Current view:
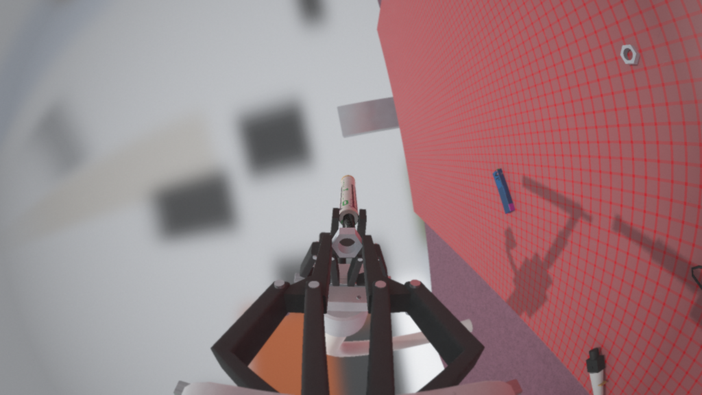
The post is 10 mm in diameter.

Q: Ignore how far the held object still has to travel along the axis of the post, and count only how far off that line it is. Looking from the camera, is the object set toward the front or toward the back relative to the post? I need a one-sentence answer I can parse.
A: It is set toward the front.
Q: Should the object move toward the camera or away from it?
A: away
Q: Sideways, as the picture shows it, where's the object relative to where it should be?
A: Too far left
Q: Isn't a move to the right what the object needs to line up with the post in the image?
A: Yes
